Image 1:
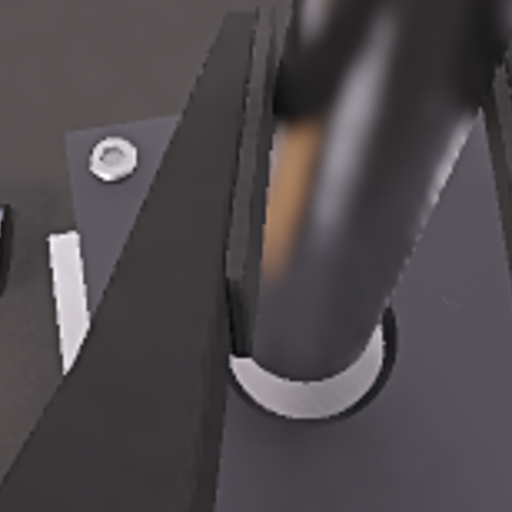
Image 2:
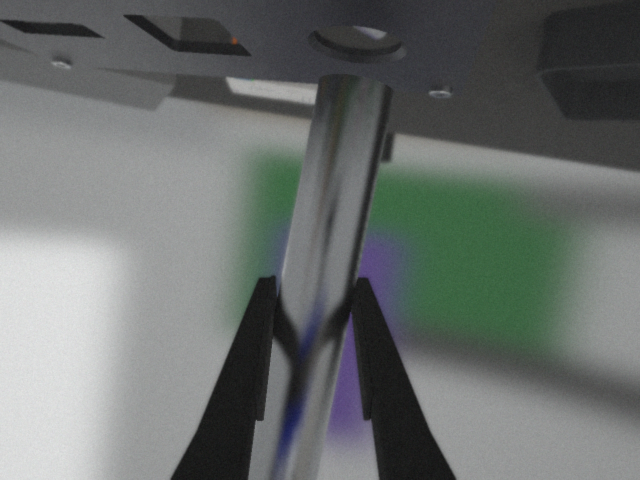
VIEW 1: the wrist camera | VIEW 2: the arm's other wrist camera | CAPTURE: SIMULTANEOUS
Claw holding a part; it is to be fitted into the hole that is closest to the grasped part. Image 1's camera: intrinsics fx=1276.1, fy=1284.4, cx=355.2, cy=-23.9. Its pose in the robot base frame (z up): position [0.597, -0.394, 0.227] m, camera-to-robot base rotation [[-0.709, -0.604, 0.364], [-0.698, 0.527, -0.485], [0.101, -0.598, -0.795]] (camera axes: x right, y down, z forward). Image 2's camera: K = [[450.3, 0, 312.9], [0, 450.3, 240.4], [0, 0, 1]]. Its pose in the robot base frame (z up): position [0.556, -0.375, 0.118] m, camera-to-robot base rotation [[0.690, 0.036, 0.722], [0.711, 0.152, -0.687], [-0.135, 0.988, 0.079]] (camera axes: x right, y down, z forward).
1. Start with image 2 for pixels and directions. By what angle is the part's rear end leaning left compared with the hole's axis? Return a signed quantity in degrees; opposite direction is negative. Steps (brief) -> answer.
Leading end at [356, 87]
50 mm back along its center line: [311, 314]
If it were straight, that would be at [324, 315]
The difference has a component of 12.4 px left
At about 4.52 px/mm, that's 12.4 / 4.52 = 2.7 mm
Its rear end leans asin(2.7 / 50) = 3° that way, so its leading end points right
Answer: +3
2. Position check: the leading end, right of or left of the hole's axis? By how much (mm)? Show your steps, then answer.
Leading end at [356, 87], hole at [357, 46]
Gap along the axis ≈ 8.6 mm
Pushed straight in, it lands at [362, 46]
Its miss has a component of 4.9 px right
Scale that way ≈ 4.7 px/mm
Offset = 4.9 / 4.7 = 1.0 mm
Answer: 1.0 mm right
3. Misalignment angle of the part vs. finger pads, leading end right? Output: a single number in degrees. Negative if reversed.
+11
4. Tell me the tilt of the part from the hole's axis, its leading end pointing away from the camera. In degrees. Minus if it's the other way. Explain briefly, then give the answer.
If it were straight, the part would be seen about 75° from end-on
It's seen about 74° from end-on
Its rear end leans 75 - 74 = 1° closer to the camera, so its leading end points farther from the camera
Answer: +1
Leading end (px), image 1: [303, 308]
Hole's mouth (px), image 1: [307, 334]
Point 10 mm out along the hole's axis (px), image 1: [313, 300]
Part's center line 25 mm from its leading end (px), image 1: [335, 211]
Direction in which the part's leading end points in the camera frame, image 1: [-0.16, 0.58, 0.80]
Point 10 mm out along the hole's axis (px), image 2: [350, 94]
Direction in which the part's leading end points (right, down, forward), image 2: [0.19, -0.98, -0.06]
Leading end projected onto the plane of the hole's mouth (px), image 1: [298, 337]
